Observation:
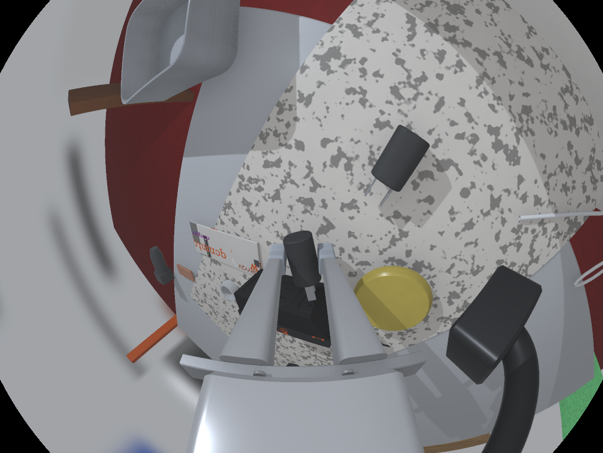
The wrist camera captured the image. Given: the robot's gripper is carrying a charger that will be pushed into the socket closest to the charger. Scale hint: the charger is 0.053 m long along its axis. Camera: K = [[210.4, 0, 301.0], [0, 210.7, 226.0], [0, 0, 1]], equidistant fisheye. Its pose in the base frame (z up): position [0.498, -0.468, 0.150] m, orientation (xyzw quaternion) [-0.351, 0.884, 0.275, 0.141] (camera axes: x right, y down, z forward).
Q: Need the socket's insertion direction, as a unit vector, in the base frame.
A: [-0.69, 0.72, 0.00]

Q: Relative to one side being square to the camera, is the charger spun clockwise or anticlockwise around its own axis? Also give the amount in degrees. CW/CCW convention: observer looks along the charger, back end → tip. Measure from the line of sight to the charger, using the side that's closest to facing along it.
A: 6 deg clockwise

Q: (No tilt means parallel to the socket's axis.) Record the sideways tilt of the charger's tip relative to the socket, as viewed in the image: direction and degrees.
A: Right, 7°

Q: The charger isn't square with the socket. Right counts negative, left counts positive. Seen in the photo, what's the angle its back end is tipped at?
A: 7°

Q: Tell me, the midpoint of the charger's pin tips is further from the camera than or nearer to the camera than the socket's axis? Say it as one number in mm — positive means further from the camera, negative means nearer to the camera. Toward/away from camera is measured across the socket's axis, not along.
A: -3.0

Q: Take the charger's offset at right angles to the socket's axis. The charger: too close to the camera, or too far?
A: Too close

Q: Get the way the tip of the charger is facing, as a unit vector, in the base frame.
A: [-0.80, 0.60, 0.05]

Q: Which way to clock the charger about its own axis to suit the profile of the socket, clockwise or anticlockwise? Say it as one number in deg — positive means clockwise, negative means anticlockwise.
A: 27

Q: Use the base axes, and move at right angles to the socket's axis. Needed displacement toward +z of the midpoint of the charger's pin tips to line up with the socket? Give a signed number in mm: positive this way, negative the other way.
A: -4.0

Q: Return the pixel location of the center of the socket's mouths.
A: [316, 301]

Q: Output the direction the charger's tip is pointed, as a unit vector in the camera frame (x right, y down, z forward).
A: [0.22, 0.94, 0.27]

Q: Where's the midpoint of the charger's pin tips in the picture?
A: [312, 295]

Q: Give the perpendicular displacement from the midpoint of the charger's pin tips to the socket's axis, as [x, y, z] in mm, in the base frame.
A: [-1.0, -0.9, -4.0]

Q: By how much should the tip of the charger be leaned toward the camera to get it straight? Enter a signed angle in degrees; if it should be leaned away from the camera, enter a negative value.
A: -7°

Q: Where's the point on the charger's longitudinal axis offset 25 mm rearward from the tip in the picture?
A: [305, 269]

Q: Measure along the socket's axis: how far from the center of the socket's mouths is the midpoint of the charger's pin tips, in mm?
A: 9.3 mm
